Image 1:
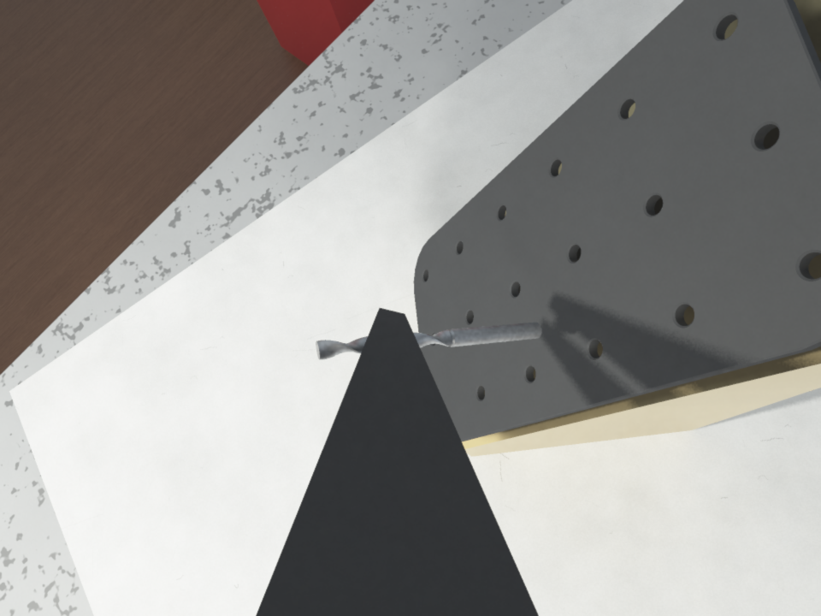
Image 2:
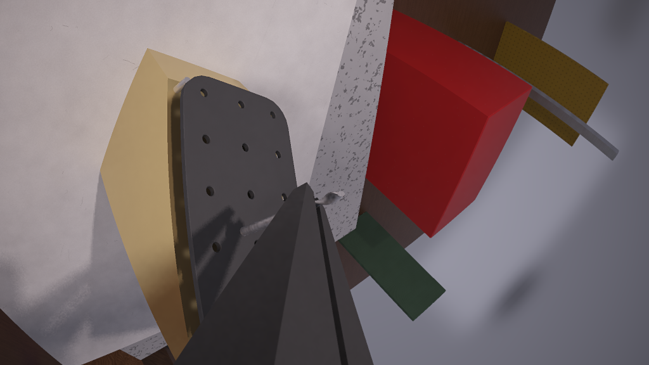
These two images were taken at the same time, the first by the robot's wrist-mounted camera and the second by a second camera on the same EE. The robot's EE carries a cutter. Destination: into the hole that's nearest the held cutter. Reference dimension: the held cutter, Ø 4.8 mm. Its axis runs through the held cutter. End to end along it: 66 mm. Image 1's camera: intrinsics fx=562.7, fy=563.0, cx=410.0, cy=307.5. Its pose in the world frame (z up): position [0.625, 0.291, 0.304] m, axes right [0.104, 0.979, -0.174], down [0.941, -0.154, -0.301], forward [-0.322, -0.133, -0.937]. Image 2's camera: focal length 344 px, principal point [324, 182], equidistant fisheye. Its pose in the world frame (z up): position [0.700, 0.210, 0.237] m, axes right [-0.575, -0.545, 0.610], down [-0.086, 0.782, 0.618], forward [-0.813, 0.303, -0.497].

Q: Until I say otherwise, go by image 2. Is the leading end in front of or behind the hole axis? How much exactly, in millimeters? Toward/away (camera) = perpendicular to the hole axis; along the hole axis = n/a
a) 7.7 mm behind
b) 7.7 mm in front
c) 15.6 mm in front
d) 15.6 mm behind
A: a
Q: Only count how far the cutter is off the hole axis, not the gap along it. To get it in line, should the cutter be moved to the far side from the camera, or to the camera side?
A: To the camera side, 7.7 mm.
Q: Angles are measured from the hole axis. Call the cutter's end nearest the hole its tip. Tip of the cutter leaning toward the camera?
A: No
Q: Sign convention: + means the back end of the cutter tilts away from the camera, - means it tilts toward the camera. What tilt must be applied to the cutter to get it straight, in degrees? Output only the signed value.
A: +5
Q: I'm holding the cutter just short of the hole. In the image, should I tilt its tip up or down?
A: Up
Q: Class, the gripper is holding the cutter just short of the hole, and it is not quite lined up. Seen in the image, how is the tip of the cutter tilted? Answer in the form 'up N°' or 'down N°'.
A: down 4°
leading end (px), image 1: [537, 330]
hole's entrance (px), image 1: [594, 349]
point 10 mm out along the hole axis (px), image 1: [568, 348]
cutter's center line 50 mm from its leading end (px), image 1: [378, 344]
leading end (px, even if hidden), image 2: [243, 231]
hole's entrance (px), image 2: [217, 246]
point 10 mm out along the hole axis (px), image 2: [228, 244]
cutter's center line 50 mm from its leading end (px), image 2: [312, 205]
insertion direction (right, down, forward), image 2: [-0.80, 0.26, 0.54]
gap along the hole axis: 14.8 mm
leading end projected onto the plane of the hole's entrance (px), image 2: [225, 236]
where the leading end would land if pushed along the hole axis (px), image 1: [576, 331]
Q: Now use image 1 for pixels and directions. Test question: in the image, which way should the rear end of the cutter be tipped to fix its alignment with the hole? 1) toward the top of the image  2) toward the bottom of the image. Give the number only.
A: 1
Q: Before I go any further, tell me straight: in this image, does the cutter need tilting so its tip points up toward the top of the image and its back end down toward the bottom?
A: No
